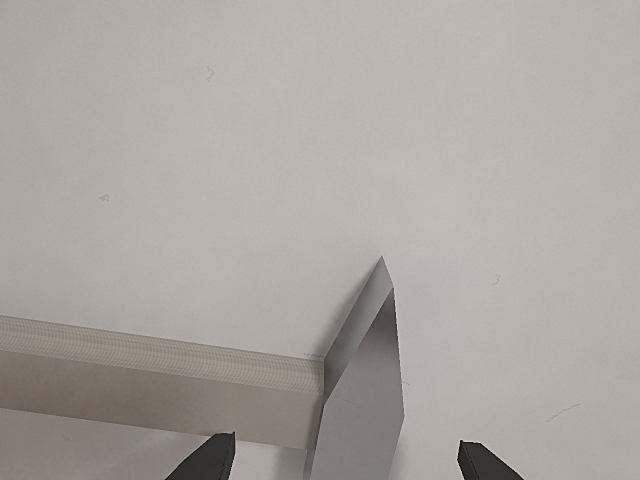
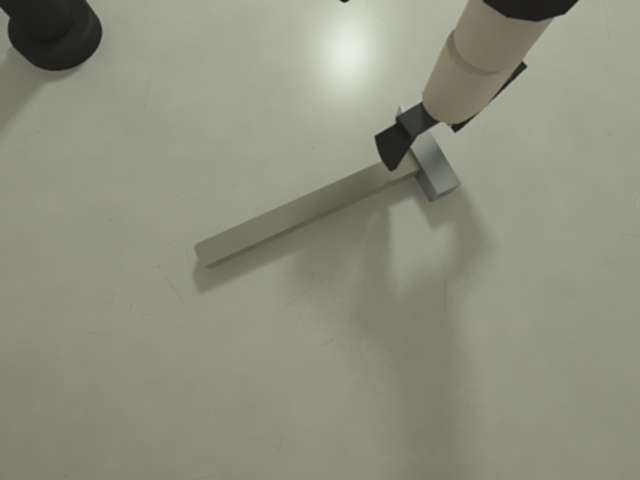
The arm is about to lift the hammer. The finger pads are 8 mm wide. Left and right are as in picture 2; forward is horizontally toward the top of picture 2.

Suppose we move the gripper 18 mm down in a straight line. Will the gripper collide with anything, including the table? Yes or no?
Yes
